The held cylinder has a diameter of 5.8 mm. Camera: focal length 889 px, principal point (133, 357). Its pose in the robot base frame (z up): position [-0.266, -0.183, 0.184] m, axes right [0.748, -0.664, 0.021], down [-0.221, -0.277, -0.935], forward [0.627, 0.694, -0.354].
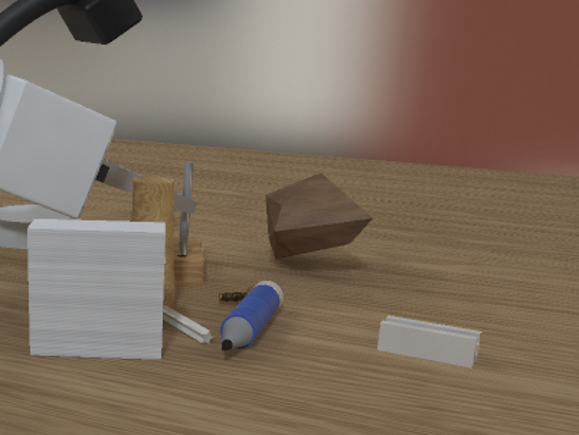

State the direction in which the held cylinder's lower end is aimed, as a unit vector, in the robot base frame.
[-0.03, 0.02, -1.00]

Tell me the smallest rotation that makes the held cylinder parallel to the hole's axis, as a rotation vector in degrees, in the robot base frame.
[-1, -2, 0]

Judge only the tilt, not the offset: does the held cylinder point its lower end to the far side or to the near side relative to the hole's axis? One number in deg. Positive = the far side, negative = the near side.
0

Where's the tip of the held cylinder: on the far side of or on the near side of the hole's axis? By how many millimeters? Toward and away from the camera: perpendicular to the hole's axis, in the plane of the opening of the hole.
Hard to tell from this view: somewhere between 14 mm to the near side and 2 mm to the far side. A closer look or another angle would help.

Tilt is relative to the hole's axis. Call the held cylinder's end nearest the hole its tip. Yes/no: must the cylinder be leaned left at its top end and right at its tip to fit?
yes

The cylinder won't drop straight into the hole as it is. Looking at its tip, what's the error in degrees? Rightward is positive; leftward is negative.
-2°

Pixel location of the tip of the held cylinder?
(182, 253)

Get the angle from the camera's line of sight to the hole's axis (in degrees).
76

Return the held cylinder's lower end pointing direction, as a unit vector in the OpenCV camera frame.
[-0.06, 0.93, 0.35]

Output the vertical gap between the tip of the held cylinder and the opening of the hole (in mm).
2

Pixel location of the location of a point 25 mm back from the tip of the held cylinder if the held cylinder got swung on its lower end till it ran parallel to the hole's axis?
(184, 215)

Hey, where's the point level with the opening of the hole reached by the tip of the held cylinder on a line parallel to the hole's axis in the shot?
(182, 256)
